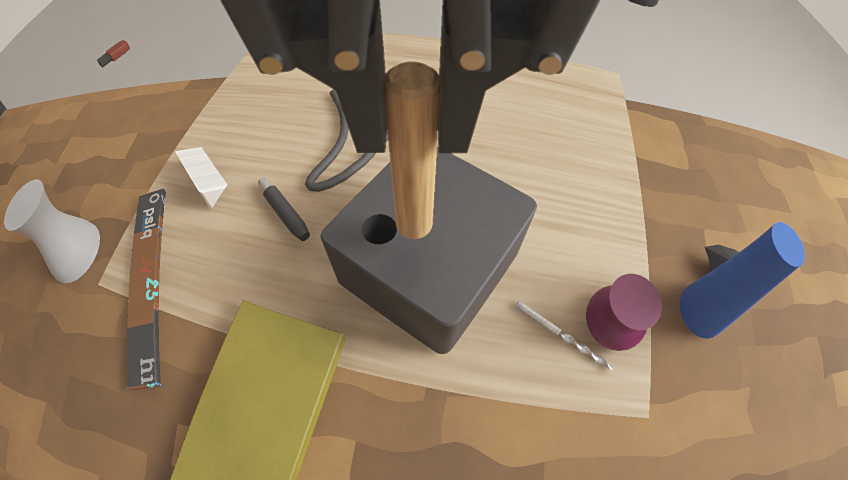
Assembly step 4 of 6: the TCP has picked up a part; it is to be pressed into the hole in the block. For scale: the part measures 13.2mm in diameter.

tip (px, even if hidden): [414, 224]
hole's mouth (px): [379, 229]
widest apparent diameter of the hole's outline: 36 px
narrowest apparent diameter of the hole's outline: 30 px
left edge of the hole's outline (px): [361, 230]
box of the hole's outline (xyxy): [361, 214, 397, 244]
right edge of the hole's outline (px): [397, 227]
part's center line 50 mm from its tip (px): [412, 133]
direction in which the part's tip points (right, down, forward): [0.00, 0.46, 0.89]
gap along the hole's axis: 10.3 mm
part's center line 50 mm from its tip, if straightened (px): [412, 124]
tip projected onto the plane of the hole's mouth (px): [414, 239]
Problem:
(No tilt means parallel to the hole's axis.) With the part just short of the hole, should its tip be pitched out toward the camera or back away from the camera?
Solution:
Out toward the camera
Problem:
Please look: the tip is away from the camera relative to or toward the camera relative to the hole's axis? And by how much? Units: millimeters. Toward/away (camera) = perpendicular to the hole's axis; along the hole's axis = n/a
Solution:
toward, 6.0 mm
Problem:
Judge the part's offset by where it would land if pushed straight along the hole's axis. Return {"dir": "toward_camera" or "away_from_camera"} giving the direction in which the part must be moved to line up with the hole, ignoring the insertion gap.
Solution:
{"dir": "away_from_camera"}
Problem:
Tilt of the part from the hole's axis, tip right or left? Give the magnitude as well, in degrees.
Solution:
0°
